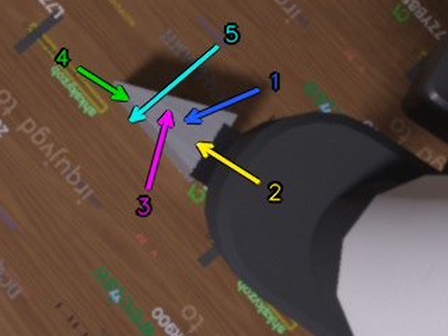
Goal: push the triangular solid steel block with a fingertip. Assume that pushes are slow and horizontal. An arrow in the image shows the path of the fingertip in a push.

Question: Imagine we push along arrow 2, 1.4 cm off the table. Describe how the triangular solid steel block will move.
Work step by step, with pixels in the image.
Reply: The push goes from (257, 181) to (199, 144).
In the image, it goes mostly left.
The center of mass is at (178, 128).
The push's line passes through the center of mass.
Pushing left, through the center of mass, slides it with almost no turn.
Answer: It slides along with almost no turn.
